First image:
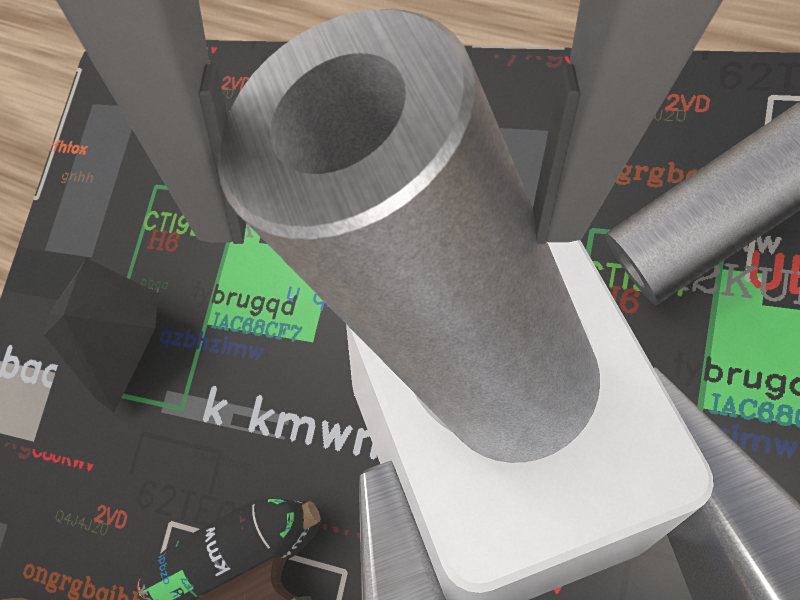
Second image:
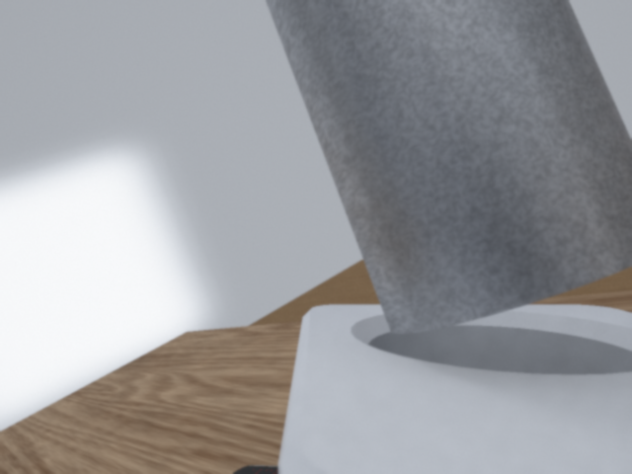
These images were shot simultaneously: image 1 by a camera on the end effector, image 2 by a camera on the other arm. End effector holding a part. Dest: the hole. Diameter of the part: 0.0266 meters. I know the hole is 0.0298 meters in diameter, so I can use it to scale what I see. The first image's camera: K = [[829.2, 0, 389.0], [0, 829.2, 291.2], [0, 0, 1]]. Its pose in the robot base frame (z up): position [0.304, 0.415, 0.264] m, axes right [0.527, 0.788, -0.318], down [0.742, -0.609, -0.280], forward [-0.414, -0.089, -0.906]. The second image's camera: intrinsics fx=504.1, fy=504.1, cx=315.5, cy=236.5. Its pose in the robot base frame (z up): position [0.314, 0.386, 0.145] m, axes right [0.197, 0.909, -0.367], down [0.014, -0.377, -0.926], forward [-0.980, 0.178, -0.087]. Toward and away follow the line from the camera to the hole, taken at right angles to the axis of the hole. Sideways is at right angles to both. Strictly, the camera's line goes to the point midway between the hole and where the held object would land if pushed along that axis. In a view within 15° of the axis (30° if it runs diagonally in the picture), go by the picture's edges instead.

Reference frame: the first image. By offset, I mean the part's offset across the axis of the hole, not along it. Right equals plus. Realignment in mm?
-4.5 mm
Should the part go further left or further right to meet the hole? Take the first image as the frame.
left
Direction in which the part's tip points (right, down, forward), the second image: [0.34, 0.93, -0.10]
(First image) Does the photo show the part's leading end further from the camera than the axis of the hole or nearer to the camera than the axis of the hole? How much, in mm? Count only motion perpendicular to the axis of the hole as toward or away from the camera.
Nearer, 7.1 mm
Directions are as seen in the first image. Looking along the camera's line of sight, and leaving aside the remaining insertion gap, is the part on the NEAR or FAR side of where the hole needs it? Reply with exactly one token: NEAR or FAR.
NEAR
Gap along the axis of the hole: 6.3 mm
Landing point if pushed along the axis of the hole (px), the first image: (513, 398)
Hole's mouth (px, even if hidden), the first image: (499, 354)
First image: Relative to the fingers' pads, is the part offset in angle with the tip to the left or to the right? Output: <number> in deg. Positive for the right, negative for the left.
21.4
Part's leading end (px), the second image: (518, 285)
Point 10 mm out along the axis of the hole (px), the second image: (499, 245)
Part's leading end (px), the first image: (518, 383)
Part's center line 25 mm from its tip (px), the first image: (476, 320)
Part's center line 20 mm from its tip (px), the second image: (442, 99)
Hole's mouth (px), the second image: (498, 332)
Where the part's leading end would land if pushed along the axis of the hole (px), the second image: (518, 349)
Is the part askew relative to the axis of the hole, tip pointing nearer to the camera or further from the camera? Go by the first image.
Further
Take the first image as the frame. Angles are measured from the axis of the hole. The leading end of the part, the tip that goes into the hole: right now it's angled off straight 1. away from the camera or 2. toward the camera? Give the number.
1
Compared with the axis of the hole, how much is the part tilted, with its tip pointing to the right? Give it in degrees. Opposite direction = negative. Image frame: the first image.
19.9
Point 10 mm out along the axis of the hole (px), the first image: (506, 329)
